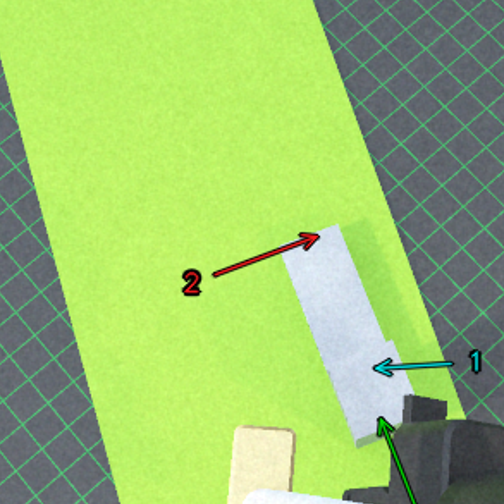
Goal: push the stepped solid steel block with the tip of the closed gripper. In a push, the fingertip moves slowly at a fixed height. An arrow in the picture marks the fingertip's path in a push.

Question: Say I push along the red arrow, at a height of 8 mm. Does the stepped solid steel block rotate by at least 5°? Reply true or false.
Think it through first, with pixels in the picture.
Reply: The push goes from (214, 274) to (316, 236).
In the picture, it goes mostly right.
The center of mass is at (361, 367).
The push's line passes above the center of mass.
Pushing right, above the center of mass, turns it clockwise.
Answer: true
